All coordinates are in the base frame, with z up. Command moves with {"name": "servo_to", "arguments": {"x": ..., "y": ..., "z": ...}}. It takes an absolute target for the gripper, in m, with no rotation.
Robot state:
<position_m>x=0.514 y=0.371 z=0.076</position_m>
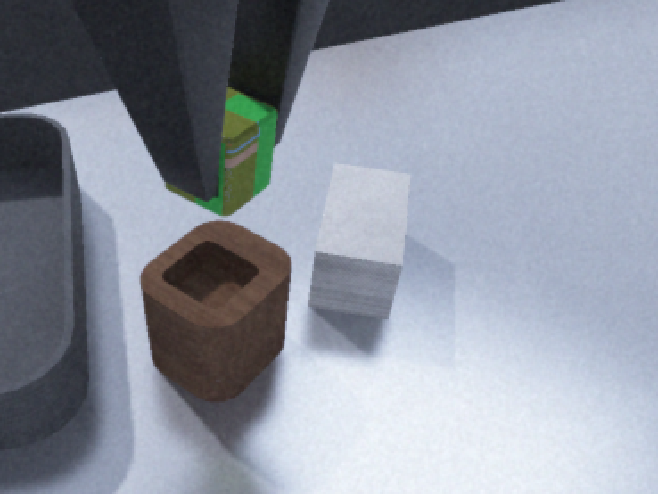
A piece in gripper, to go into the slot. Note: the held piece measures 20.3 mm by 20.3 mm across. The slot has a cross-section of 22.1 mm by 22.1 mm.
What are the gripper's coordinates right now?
x=0.514 y=0.371 z=0.076
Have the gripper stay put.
{"name": "servo_to", "arguments": {"x": 0.514, "y": 0.371, "z": 0.076}}
